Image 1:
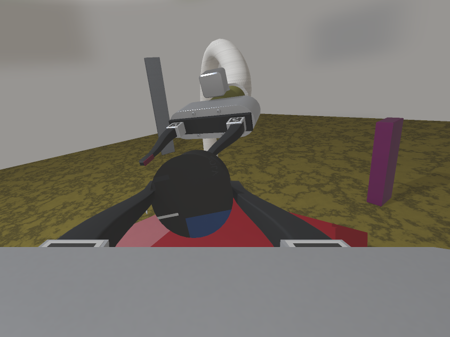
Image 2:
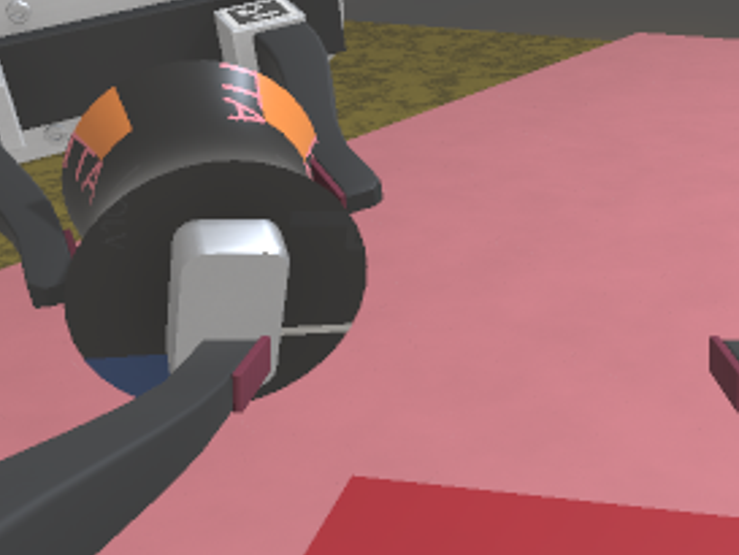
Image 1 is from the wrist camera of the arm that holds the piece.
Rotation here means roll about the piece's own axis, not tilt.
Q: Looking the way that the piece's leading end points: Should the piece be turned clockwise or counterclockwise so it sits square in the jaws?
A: Clockwise
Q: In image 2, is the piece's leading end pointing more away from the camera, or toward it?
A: Toward
